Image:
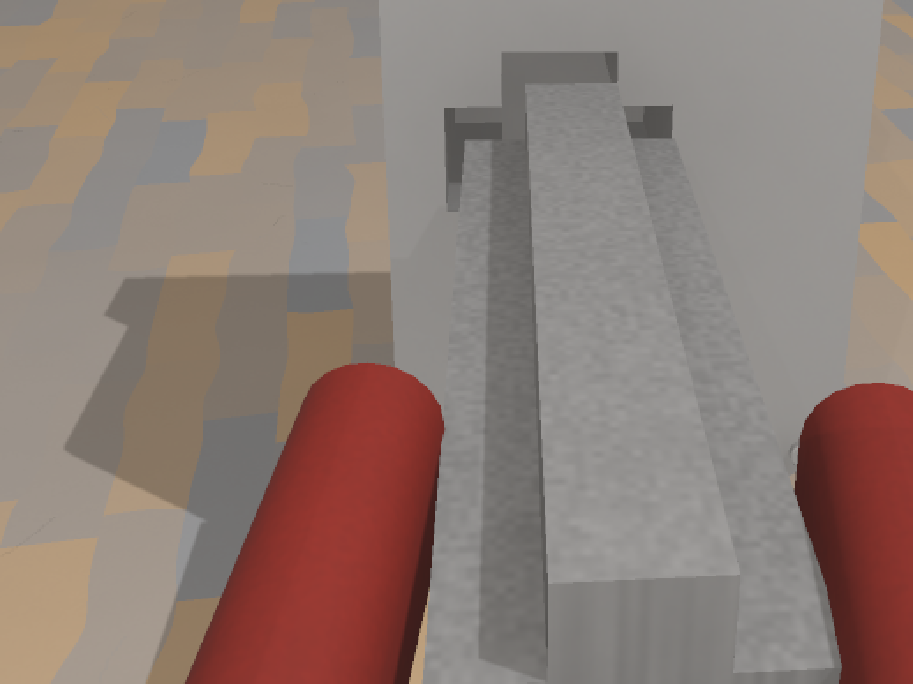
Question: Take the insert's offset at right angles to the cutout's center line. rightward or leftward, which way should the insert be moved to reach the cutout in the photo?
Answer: leftward
